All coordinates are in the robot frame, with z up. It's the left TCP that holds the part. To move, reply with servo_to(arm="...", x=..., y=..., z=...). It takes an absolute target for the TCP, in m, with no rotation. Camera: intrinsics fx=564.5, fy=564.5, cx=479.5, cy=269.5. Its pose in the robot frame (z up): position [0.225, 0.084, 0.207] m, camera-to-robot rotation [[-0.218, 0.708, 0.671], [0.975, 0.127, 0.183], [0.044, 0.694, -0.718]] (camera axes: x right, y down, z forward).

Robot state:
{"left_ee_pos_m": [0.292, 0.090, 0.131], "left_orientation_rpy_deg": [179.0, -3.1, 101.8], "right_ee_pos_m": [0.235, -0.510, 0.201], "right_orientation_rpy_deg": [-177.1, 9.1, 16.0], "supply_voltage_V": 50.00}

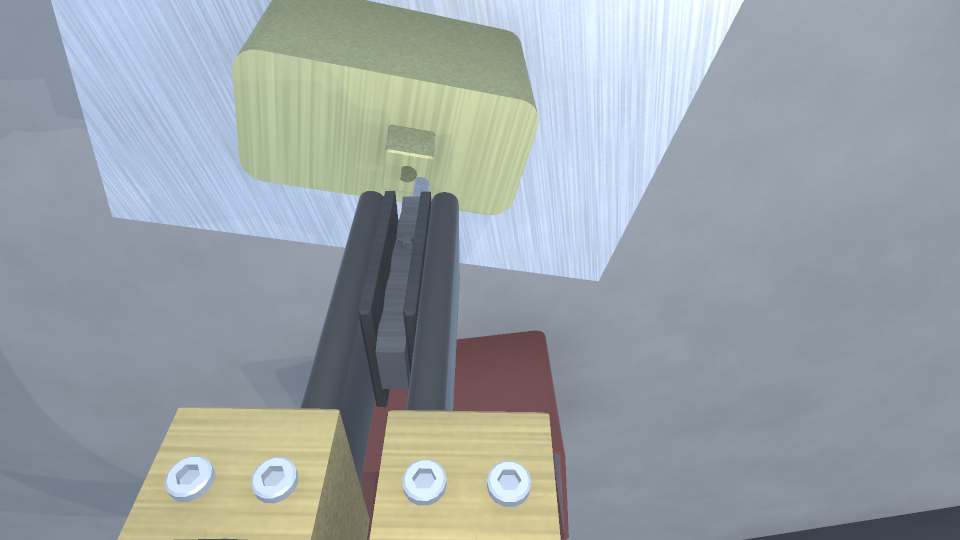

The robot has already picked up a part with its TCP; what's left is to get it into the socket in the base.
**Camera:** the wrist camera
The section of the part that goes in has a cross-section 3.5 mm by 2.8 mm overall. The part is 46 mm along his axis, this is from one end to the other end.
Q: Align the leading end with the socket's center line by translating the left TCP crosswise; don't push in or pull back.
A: servo_to(arm="left", x=0.293, y=0.087, z=0.131)

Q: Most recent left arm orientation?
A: [179.0, -3.1, 101.8]
